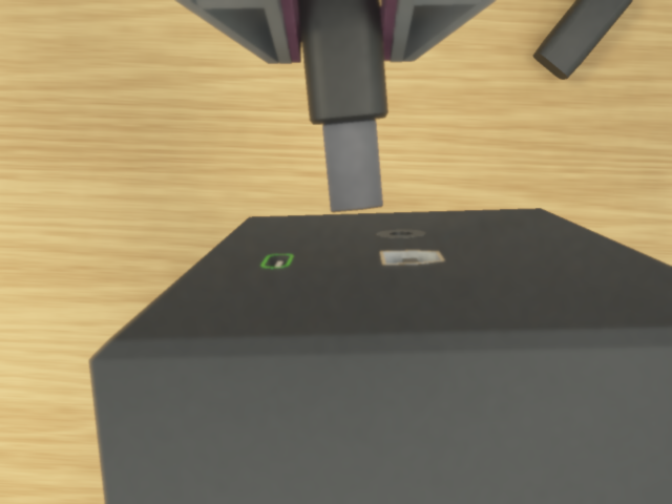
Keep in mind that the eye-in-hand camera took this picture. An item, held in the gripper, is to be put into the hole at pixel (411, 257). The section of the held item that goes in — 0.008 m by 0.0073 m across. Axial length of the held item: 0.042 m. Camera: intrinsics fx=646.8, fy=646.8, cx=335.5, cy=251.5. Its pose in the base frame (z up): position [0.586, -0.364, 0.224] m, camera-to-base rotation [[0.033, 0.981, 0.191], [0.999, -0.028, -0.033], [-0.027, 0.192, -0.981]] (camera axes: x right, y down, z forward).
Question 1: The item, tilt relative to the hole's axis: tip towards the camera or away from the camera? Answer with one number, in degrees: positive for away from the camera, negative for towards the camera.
0
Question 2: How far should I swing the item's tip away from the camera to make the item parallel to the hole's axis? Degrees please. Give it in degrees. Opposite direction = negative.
0
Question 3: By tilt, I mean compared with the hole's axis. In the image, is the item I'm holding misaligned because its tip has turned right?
Yes
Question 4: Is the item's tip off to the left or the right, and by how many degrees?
The right, 4°
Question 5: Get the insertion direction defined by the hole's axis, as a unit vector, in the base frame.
[1.00, 0.00, 0.00]
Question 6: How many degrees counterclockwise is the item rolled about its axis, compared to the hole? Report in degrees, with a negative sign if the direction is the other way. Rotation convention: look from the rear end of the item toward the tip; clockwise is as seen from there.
1
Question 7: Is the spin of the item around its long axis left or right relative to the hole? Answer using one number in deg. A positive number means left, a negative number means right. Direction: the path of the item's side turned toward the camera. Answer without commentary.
-1
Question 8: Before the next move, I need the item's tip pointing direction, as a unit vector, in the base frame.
[1.00, 0.06, 0.01]
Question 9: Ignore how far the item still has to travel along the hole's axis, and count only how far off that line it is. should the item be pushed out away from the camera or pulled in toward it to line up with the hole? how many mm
pushed out away from the camera, 1.4 mm
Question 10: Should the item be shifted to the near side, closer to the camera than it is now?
No
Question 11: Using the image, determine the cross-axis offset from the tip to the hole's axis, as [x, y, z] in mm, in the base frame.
[0.0, 7.7, -1.1]
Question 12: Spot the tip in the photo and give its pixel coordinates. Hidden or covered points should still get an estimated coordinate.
[356, 207]
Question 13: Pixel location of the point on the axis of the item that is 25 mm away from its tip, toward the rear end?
[340, 23]
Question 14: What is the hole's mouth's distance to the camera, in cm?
9.5 cm
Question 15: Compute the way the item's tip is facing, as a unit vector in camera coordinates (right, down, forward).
[0.09, 0.98, 0.18]
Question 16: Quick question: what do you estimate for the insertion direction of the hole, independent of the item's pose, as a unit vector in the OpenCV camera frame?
[0.03, 0.98, 0.19]
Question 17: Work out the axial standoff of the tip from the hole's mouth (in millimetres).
7.7 mm
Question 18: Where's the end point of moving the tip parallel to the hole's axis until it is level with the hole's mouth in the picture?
[358, 260]
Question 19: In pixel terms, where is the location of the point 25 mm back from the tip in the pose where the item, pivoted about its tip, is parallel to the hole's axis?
[351, 22]
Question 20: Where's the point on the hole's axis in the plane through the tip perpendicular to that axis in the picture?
[410, 204]
